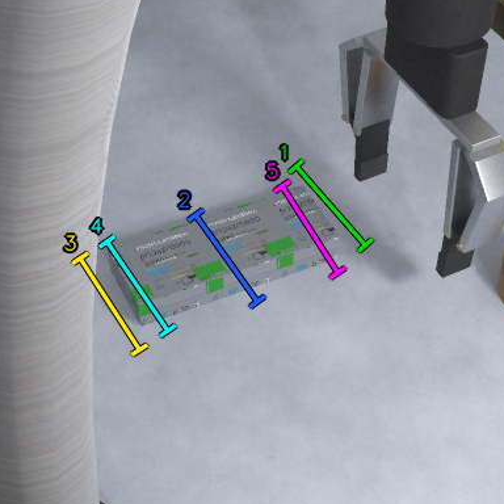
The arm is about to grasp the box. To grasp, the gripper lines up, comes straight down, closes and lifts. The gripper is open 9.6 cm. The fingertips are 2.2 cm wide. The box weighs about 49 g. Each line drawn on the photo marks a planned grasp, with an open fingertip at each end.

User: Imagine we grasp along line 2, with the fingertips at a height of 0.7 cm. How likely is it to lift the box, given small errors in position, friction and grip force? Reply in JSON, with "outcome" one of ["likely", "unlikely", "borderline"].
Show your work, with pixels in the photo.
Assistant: Open fingertips: (195, 215) and (257, 301)
Way in: clear.
The fingers overlap it by 1.5 cm from their tips.
Width at the pads: 5.8 cm
Once gripped, the pads press on it head-on.
Weight: about 49 g
Center of mass: (224, 253), 0.1 cm horizontally from the middle of where it's gripped
The pads can hold that.
Answer: {"outcome": "likely"}
